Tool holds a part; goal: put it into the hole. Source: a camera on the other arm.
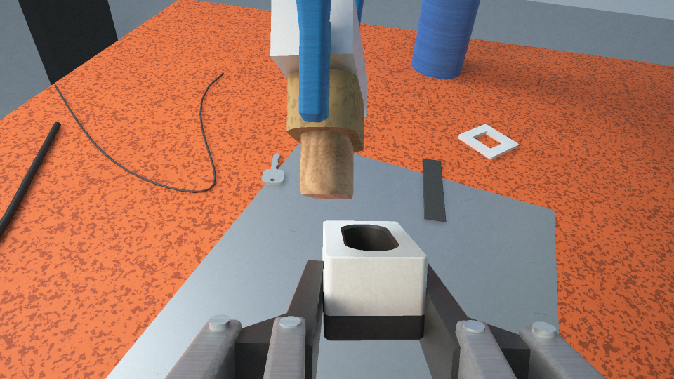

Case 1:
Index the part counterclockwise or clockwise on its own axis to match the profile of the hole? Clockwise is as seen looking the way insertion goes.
counterclockwise

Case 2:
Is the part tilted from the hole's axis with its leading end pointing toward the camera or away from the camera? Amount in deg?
toward, 12°

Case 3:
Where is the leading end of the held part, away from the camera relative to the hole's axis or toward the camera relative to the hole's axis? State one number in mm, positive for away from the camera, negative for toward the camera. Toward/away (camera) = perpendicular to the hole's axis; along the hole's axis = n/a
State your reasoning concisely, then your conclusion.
Leading end at (328, 196), hole at (367, 235)
Gap along the axis ≈ 15.0 mm
Pushed straight in, it lands at (327, 248)
Its miss has a component of 14.1 px toward the camera
Scale that way ≈ 0.85 px/mm
Offset = 14.1 / 0.85 = 16.6 mm
So: -16.6

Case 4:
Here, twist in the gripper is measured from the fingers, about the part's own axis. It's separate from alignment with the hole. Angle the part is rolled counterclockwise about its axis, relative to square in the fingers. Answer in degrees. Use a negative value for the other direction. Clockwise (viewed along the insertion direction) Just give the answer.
+1

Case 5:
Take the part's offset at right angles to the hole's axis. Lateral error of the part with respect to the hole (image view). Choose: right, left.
Left

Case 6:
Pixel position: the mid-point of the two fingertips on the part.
(334, 105)

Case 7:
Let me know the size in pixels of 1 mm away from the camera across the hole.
0.8

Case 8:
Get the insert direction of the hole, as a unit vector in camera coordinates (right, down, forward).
[-0.02, 0.99, 0.13]

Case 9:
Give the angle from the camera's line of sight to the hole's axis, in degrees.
76°

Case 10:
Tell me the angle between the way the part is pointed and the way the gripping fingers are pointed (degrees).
21°

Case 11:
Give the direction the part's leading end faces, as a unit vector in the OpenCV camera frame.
[-0.01, 1.00, -0.07]
